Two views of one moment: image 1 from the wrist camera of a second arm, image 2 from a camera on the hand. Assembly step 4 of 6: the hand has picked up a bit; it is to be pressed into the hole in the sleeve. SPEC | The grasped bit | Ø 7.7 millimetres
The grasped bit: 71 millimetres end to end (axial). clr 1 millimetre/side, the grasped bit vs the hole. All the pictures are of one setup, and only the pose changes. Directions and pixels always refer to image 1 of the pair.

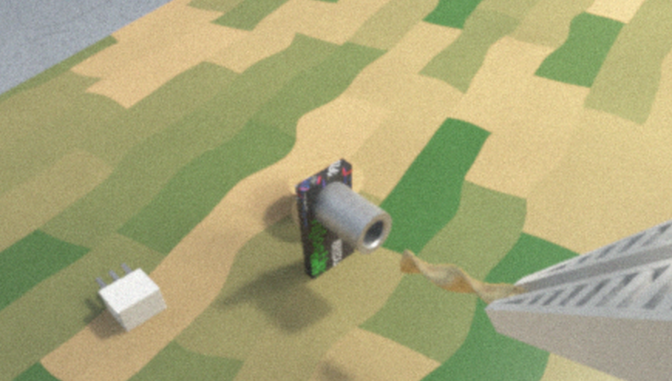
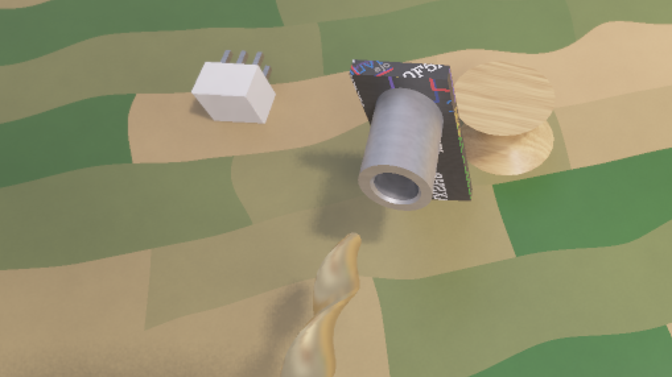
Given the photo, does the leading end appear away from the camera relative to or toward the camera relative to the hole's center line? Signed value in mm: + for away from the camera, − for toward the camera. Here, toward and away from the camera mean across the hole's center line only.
-6.6

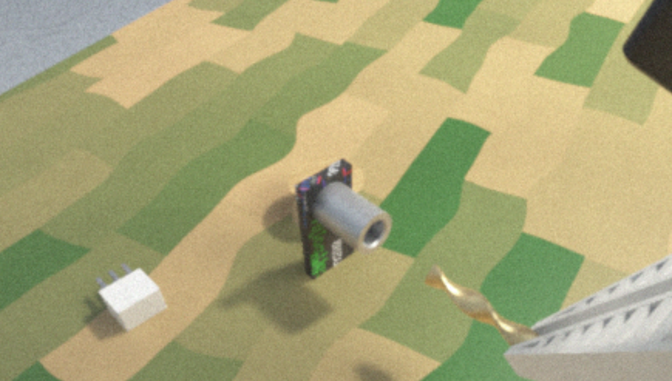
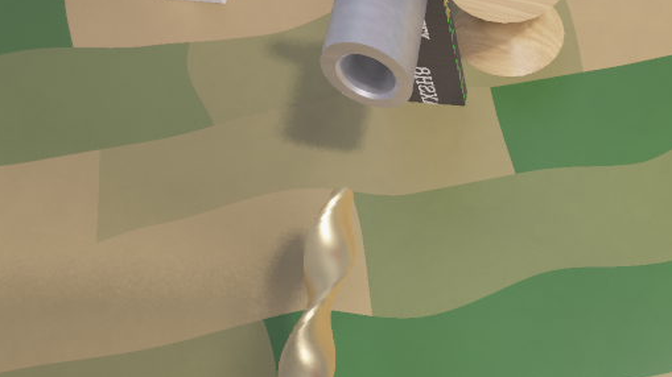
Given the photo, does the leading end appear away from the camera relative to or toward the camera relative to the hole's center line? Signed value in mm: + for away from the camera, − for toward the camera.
-0.3

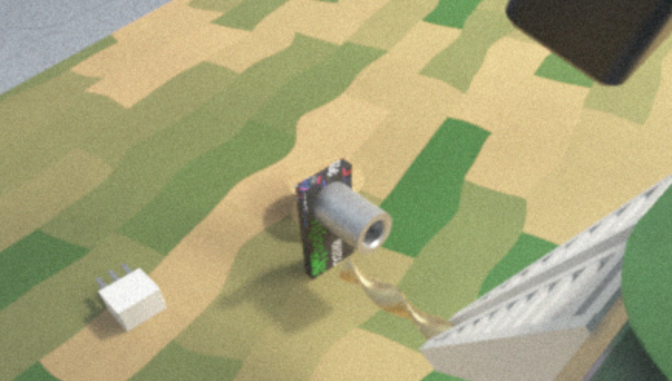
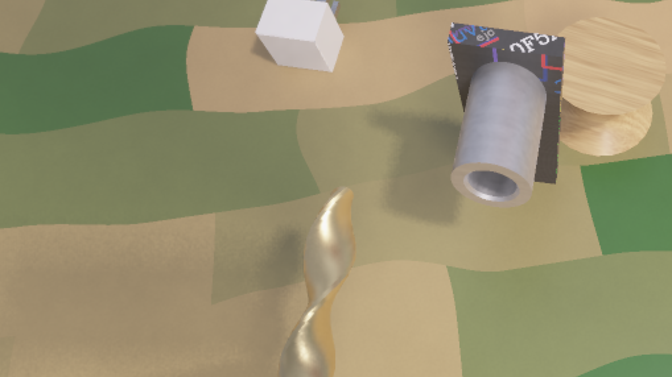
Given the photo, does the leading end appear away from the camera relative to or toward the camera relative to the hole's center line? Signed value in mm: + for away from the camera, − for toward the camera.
-20.5
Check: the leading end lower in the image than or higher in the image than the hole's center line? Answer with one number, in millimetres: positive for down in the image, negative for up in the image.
14.2

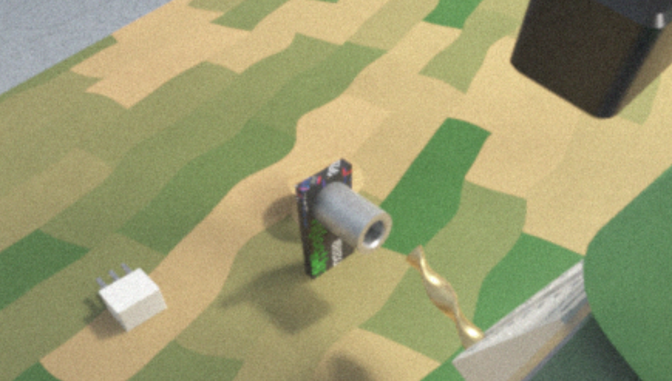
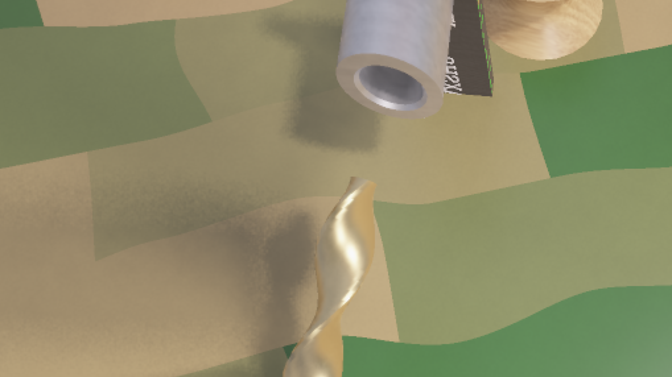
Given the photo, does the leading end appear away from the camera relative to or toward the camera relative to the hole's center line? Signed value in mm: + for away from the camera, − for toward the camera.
-3.8
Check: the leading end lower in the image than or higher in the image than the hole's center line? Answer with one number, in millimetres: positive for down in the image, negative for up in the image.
-2.1

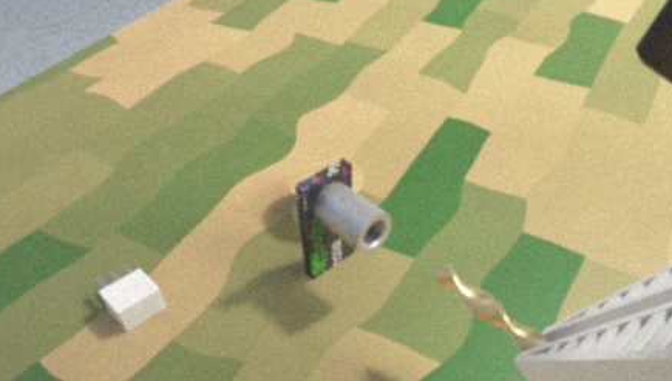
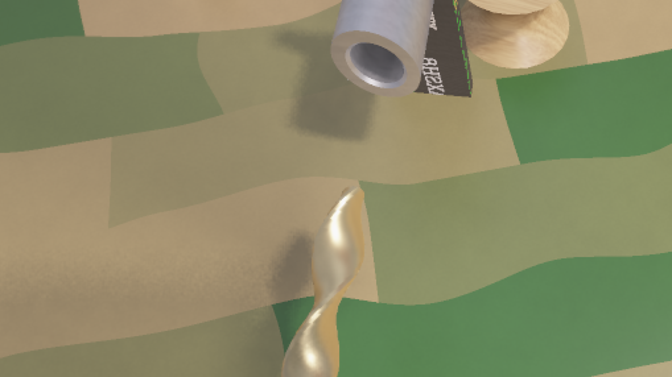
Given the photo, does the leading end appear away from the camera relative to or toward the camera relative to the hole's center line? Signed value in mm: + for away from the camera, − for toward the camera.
-0.8
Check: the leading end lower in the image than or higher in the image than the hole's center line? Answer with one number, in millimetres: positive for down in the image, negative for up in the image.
-2.2
